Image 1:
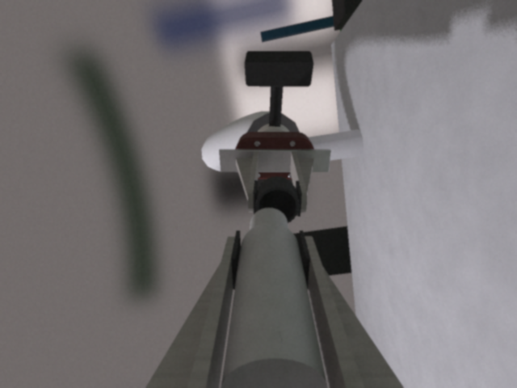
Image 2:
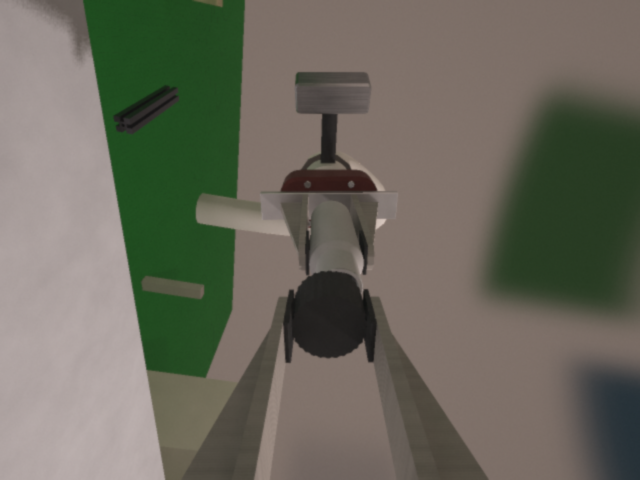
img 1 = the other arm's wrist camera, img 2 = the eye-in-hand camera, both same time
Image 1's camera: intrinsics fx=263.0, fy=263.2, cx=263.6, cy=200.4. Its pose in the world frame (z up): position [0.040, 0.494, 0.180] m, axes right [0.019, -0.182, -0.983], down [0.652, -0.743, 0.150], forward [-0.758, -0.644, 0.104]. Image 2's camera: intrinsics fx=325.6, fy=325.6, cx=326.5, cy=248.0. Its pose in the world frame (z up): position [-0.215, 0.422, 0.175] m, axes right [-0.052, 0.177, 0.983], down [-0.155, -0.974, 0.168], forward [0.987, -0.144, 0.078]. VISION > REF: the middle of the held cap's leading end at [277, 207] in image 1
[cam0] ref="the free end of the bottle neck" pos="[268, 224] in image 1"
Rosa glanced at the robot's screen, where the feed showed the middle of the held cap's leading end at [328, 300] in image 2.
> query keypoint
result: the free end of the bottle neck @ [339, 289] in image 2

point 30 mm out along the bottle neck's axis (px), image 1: [268, 203]
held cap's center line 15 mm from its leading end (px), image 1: [276, 197]
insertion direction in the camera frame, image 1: [0.00, 0.41, -0.91]
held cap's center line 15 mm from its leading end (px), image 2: [329, 322]
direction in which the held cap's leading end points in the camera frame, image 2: [-0.02, -0.40, 0.92]
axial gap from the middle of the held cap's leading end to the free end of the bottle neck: 0.0148 m
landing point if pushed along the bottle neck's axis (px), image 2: [327, 281]
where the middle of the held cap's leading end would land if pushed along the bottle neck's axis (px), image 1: [278, 218]
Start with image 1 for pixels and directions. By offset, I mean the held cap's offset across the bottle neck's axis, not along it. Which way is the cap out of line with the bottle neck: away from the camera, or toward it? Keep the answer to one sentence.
It is out of line toward the camera.
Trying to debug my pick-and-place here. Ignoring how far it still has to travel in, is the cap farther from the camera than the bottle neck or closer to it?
Closer
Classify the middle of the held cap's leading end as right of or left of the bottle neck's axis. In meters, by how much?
right, 0.0060 m
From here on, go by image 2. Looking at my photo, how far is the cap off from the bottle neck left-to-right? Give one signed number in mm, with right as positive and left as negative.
-5.3 mm
